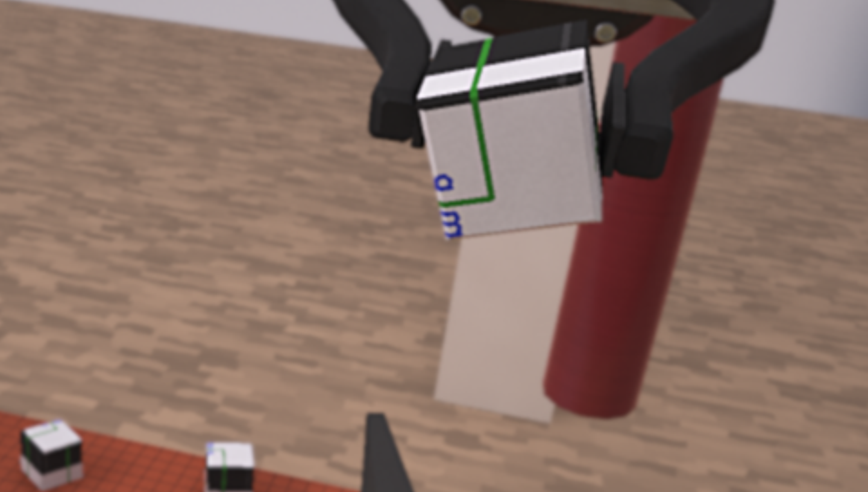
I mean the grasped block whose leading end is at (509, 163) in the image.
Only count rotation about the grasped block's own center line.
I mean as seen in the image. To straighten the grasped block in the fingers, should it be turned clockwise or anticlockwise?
clockwise
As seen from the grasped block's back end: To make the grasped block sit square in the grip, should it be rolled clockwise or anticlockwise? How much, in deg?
anticlockwise, 18 degrees
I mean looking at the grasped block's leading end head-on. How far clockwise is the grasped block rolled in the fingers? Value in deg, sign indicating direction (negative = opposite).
-18
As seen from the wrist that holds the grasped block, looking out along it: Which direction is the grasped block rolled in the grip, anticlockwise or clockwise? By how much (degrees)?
clockwise, 18 degrees
